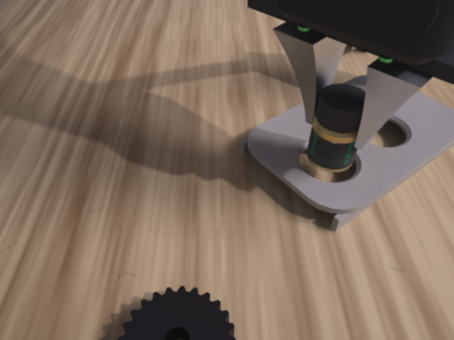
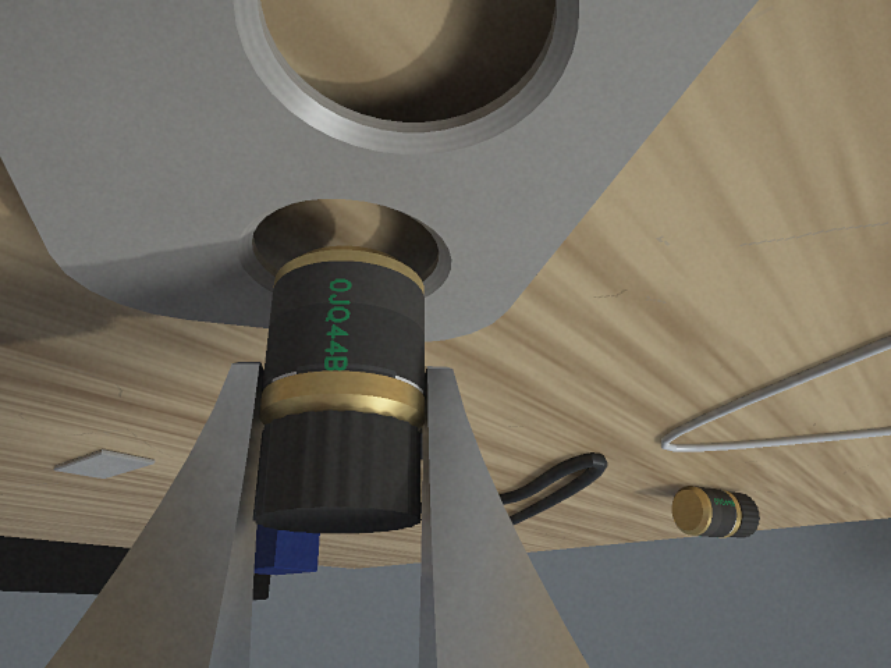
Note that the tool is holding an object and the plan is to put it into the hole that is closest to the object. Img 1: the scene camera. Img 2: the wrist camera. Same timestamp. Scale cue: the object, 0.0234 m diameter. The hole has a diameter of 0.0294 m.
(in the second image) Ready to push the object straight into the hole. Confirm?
Yes. It's lined up and straight, so slide it straight in.
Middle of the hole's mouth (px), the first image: x=328, y=159
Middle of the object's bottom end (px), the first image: x=328, y=158
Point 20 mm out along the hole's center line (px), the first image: x=336, y=129
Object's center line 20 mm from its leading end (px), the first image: x=337, y=128
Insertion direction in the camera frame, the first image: [-0.01, 0.72, 0.70]
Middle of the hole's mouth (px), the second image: x=346, y=264
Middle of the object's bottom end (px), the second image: x=351, y=279
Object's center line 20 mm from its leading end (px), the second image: x=344, y=397
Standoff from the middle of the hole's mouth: 2.0 mm
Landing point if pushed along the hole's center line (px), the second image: x=351, y=268
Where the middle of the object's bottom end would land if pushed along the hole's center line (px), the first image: x=328, y=161
